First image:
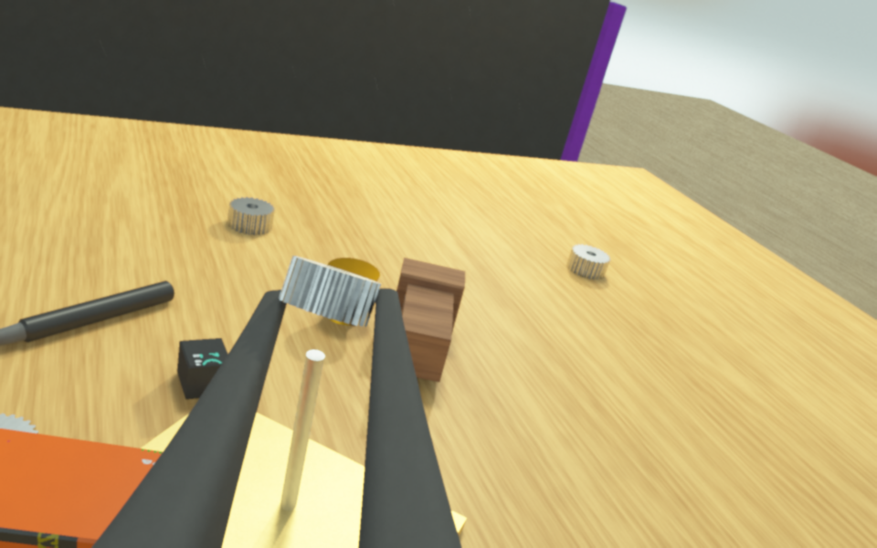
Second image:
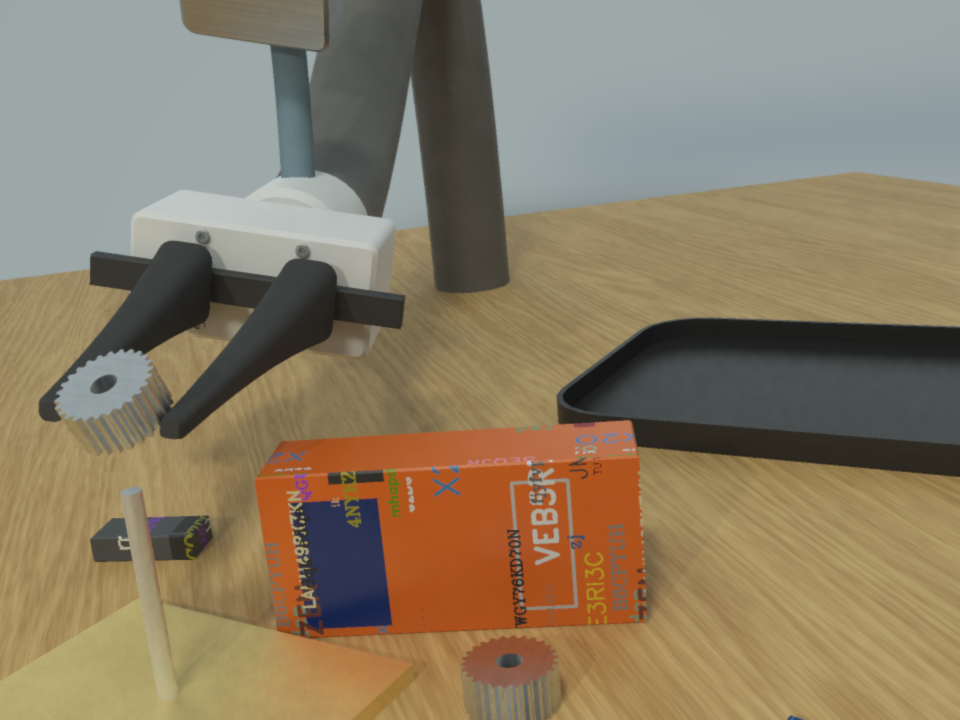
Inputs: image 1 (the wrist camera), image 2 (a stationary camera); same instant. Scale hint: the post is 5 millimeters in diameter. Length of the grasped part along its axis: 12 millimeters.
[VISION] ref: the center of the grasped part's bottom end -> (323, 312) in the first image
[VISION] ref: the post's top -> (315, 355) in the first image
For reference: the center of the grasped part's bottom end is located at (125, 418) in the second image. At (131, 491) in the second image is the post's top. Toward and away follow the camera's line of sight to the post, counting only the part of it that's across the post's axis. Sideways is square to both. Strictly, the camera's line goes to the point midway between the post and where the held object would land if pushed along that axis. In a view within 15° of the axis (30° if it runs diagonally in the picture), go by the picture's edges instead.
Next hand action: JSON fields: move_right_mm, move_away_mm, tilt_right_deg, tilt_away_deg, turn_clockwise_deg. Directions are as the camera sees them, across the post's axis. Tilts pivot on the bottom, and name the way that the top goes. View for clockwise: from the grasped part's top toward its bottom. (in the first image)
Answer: {"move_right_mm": -0.1, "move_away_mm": 4.6, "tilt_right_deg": -8, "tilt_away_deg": -26, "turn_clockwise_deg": 0}
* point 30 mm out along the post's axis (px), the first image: (333, 258)
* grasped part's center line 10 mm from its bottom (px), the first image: (335, 275)
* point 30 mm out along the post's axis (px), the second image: (108, 370)
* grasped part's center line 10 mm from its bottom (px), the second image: (106, 389)
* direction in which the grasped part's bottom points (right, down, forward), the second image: [0.23, 0.73, 0.65]
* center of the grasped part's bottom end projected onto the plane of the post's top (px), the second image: (137, 483)
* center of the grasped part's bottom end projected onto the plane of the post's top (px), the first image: (313, 364)
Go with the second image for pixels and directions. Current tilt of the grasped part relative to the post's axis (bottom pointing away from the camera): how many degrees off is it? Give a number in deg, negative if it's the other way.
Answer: 20.9
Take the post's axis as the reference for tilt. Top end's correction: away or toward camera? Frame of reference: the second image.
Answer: away
